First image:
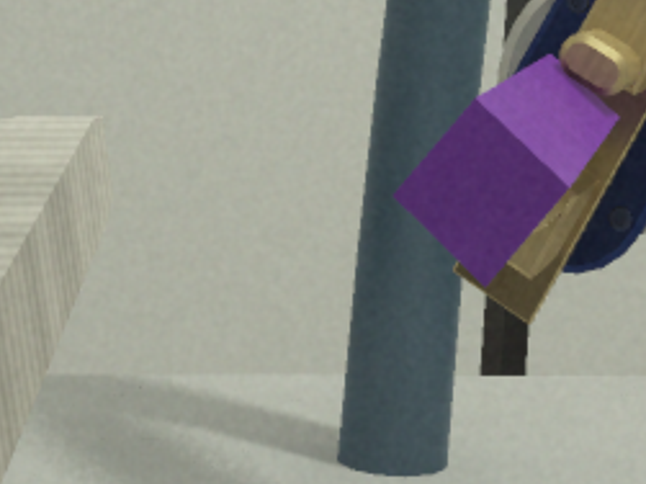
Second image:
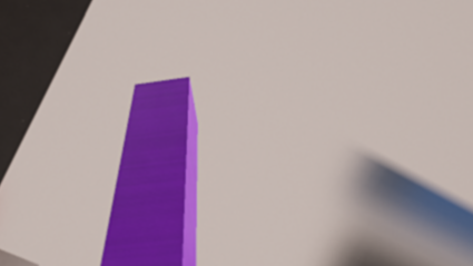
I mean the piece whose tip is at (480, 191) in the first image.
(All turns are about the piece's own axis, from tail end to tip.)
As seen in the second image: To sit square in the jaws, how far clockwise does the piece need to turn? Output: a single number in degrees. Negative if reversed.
+11
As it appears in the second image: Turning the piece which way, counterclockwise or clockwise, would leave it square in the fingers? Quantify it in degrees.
11 degrees clockwise
